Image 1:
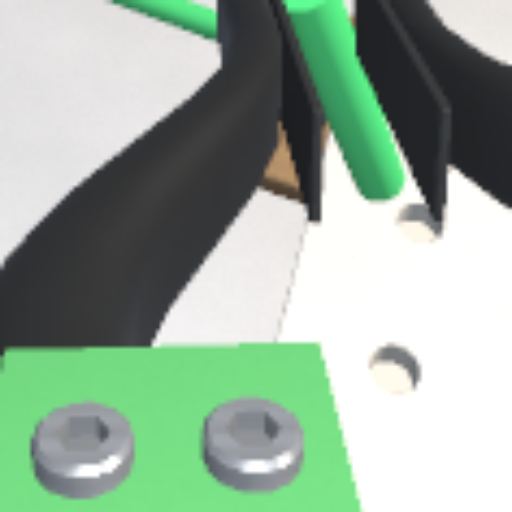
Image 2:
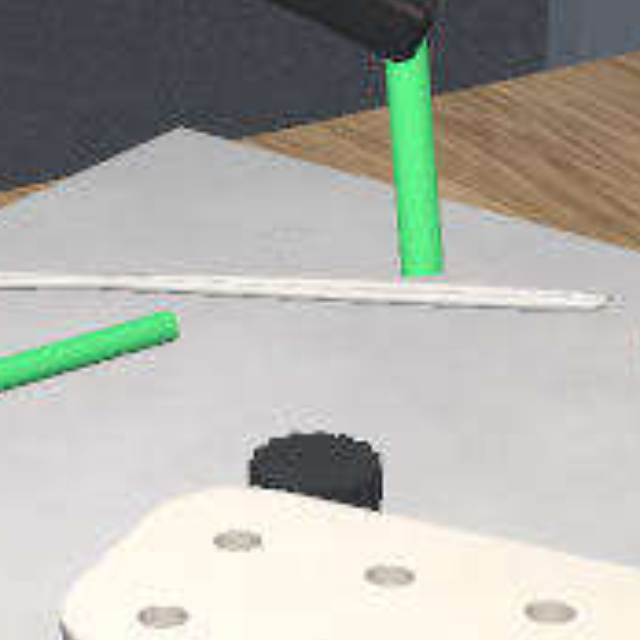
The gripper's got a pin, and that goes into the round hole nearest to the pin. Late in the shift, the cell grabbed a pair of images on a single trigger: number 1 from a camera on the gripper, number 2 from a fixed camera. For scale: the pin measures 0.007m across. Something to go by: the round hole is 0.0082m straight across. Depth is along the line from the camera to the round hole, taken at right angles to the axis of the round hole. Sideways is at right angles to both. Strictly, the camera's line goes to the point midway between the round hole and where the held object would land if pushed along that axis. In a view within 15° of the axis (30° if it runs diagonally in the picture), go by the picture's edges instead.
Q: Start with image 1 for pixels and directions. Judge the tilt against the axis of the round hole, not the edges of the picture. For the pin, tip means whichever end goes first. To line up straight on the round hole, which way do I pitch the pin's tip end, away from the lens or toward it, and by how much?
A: Toward the lens, 14°

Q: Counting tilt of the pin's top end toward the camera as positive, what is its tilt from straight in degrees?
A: 14°

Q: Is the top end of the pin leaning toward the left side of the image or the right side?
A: Left side

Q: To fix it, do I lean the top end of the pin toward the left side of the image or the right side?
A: Right side

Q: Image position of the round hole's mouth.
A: [394, 368]

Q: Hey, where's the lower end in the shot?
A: [379, 178]

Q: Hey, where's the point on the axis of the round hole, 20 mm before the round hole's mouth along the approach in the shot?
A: [413, 311]

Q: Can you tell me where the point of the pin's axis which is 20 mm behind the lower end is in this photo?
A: [353, 112]

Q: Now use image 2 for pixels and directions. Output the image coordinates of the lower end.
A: [422, 274]

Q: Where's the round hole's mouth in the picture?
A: [390, 574]

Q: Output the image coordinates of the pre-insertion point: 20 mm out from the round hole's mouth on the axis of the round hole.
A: [392, 470]

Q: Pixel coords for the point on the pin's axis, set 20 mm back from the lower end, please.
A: [413, 152]

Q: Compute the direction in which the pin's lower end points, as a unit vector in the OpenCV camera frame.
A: [0.09, 0.98, 0.17]

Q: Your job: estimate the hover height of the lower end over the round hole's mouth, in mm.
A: 51.8

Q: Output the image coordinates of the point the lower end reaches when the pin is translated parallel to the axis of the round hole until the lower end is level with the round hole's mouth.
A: [414, 549]

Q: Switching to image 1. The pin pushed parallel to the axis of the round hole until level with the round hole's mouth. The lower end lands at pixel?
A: [337, 348]

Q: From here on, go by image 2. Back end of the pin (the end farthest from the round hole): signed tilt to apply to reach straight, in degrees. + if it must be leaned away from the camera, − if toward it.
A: -19°

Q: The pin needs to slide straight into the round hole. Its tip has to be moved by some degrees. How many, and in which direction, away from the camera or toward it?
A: 19 degrees, away from the camera.
